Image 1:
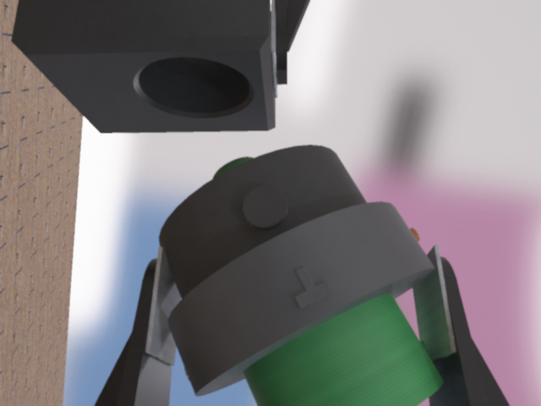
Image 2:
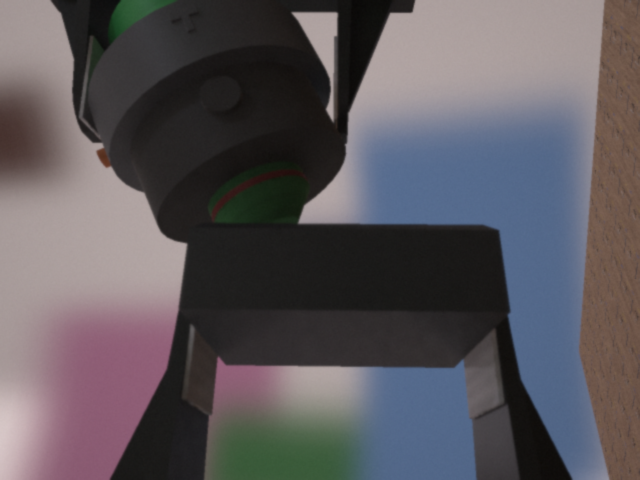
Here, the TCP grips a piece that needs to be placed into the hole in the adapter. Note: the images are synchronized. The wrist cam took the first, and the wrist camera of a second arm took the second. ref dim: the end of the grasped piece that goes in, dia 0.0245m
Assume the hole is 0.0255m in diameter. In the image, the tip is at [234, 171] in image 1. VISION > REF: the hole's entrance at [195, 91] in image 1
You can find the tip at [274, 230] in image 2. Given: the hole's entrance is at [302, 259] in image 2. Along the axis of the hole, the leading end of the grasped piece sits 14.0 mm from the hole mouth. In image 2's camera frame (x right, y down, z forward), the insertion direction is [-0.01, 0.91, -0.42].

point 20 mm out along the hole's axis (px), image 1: [190, 172]
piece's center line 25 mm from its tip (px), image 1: [278, 255]
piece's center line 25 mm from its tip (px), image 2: [234, 145]
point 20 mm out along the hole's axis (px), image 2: [305, 172]
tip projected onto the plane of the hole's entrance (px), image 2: [271, 286]
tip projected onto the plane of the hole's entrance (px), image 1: [236, 122]

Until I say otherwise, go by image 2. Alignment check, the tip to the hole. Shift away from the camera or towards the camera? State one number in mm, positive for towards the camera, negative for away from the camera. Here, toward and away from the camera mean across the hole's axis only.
17

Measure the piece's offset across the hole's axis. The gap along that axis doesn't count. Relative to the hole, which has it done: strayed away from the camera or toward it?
away

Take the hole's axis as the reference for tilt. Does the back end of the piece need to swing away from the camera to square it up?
Yes

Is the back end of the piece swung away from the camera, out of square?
No

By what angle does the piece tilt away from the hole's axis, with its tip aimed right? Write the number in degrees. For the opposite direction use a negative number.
27

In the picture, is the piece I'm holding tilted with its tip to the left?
No

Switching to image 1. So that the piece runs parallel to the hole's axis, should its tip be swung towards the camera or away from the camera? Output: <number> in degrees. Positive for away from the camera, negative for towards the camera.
-11

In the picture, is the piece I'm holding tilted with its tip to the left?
Yes

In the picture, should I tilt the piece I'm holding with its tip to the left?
No
